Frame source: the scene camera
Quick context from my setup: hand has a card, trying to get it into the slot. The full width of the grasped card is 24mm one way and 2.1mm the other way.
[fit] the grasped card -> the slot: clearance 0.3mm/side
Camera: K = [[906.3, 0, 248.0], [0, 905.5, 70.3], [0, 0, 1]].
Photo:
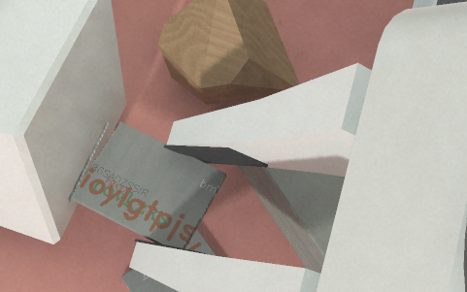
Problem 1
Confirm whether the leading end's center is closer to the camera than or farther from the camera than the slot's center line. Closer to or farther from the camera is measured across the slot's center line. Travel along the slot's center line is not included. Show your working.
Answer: Leading end at [96, 159], slot at [88, 160]
Gap along the axis ≈ 3.0 mm
Pushed straight in, it lands at [85, 156]
Its miss has a component of 4.4 px closer to the camera
Scale that way ≈ 1.08 px/mm
Offset = 4.4 / 1.08 = 4.1 mm
So: closer

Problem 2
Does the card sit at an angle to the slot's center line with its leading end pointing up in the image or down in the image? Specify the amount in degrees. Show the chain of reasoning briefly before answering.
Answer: Leading end at [96, 159]
30 mm back along its center line: [197, 210]
If it were straight, that would be at [204, 195]
The difference has a component of 16.3 px down in the image
At about 3.98 px/mm, that's 16.3 / 3.98 = 4.1 mm
Its back end leans asin(4.1 / 30) = 8° that way, so its leading end points up in the image
So: 8 degrees up

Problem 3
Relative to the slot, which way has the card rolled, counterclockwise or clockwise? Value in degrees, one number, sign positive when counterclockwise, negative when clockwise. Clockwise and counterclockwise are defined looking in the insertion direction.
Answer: 3

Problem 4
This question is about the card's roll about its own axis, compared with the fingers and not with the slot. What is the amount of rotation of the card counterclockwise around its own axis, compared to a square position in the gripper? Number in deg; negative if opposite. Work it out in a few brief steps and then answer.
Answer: Across its leading end, its midline runs from [71, 198] to [120, 123]
Square in the fingers, that would run from [73, 201] to [118, 119]
So it's rolled about 14° clockwise
So: -14

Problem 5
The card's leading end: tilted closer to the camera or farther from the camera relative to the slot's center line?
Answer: farther

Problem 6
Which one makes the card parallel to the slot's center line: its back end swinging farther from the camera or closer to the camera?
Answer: farther
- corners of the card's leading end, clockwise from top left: [120, 121], [121, 125], [71, 199], [70, 196]
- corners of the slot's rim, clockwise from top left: [107, 120], [108, 124], [69, 202], [68, 198]
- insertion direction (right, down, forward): [-0.95, -0.29, 0.15]
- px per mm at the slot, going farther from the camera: 1.1
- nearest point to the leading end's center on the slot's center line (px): [99, 163]
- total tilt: 8 degrees
